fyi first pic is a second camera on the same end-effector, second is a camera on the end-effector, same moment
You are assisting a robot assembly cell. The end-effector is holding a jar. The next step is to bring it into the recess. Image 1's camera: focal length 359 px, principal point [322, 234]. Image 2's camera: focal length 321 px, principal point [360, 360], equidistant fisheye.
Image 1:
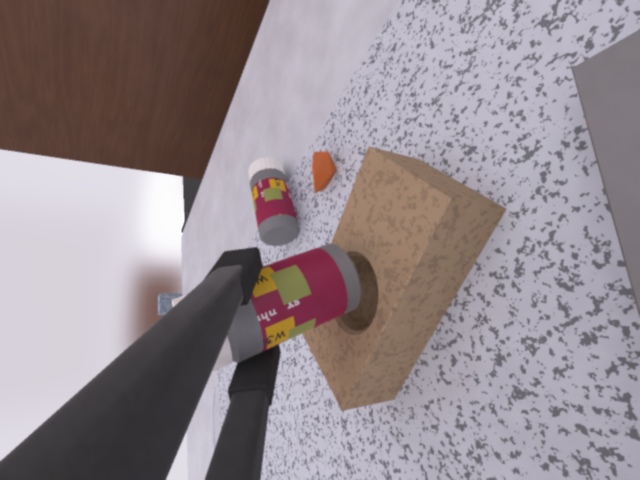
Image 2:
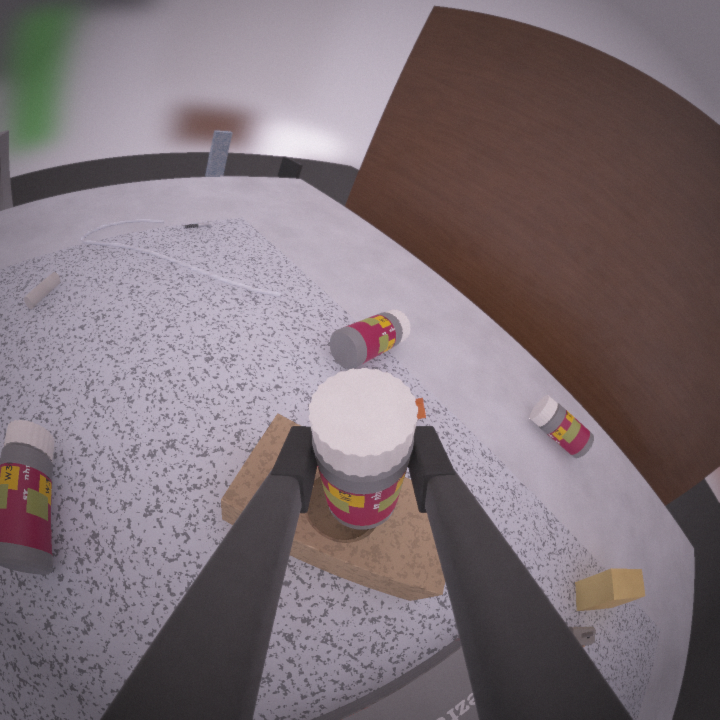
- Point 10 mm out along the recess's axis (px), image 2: [350, 496]
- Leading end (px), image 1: [343, 275]
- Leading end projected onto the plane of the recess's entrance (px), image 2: [358, 501]
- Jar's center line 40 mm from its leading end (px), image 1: [258, 309]
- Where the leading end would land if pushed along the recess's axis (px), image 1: [351, 275]
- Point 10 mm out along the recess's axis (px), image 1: [332, 292]
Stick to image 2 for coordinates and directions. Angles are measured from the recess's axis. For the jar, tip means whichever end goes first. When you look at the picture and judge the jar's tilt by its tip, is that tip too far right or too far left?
The tip is too far right.
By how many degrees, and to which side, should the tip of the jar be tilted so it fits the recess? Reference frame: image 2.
20.4° to the left
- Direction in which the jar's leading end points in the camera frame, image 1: [0.85, -0.28, 0.45]
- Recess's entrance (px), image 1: [351, 292]
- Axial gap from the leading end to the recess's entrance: 4.8 mm
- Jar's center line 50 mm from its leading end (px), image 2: [362, 442]
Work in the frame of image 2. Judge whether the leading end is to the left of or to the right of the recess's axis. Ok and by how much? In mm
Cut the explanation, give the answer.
Right, 7.2 mm
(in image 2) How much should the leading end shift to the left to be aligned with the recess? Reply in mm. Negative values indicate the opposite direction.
+7.2
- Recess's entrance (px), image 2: [342, 503]
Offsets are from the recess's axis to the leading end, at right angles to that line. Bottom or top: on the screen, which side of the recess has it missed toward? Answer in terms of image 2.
top
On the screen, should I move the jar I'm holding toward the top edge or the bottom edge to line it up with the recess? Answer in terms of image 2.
bottom
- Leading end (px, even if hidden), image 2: [362, 498]
